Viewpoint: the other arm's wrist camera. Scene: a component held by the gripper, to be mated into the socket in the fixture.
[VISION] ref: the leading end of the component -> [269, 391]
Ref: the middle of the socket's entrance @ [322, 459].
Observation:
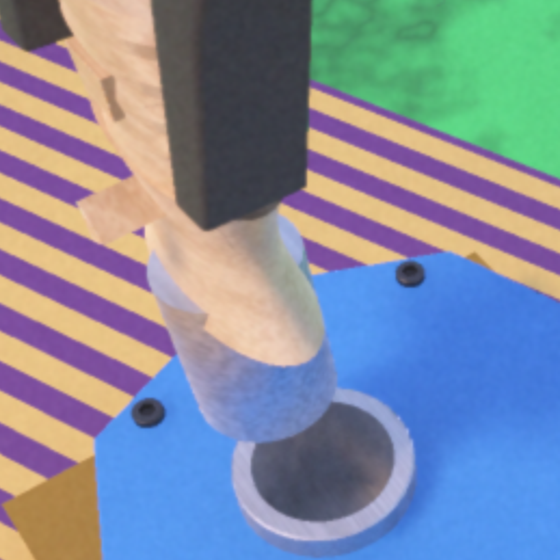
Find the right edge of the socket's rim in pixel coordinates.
[392, 443]
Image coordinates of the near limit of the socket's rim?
[337, 519]
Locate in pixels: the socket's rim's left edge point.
[251, 476]
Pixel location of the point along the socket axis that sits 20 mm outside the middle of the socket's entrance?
[308, 390]
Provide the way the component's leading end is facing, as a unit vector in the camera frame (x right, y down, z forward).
[0.06, 0.62, 0.78]
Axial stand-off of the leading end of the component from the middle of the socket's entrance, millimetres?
16.3 mm
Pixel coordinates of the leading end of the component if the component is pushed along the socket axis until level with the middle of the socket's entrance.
[283, 447]
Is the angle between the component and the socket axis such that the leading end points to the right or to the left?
Right
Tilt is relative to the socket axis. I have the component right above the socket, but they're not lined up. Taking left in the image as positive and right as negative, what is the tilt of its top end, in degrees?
3°
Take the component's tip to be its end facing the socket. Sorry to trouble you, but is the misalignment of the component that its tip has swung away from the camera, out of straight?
No
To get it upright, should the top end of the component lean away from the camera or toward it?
toward
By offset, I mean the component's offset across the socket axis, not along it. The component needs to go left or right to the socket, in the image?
Right
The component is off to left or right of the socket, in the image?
Left
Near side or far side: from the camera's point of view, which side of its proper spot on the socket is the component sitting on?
Far side
